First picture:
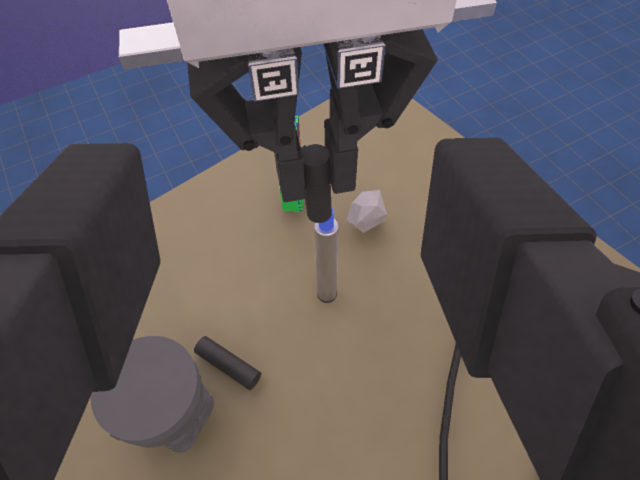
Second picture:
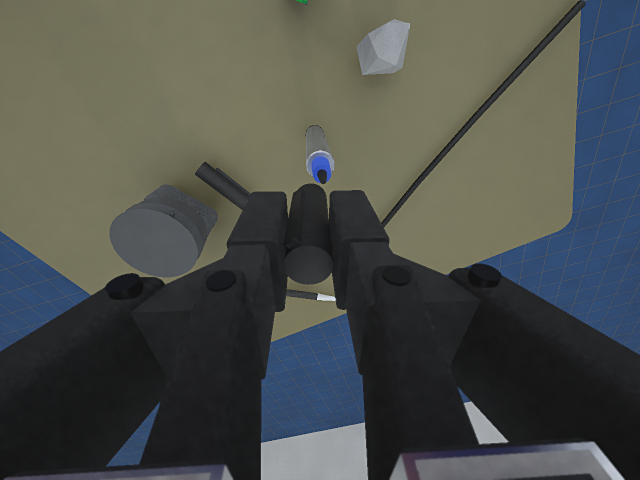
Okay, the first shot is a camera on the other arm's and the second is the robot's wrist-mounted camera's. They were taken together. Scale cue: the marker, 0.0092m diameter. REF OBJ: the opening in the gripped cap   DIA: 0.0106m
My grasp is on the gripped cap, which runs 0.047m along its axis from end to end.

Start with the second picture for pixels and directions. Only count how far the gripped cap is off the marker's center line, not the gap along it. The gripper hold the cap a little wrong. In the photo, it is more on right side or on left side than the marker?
Left side

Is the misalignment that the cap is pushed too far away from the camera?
Yes

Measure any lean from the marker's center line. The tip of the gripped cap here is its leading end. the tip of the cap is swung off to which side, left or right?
right

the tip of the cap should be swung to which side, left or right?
left
